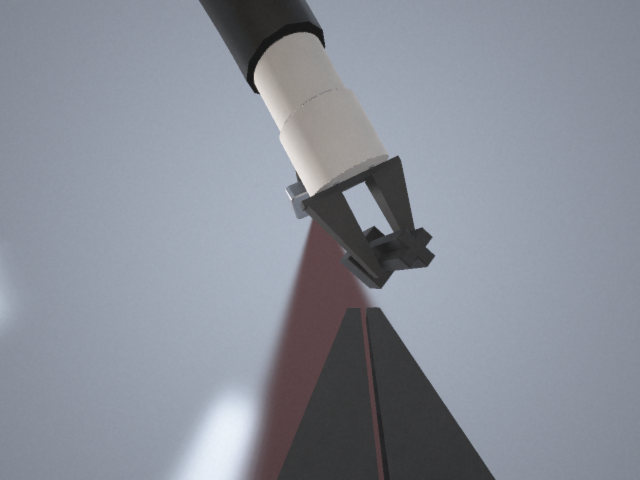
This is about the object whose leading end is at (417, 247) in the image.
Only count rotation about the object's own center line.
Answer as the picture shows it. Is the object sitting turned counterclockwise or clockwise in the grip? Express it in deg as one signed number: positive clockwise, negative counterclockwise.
-21
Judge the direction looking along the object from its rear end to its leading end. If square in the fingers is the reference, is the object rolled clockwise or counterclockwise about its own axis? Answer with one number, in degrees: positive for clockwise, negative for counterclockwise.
+21
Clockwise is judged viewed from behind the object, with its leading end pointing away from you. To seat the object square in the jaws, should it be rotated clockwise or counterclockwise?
counterclockwise
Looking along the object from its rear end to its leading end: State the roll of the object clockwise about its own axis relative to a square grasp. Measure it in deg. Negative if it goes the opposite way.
+21
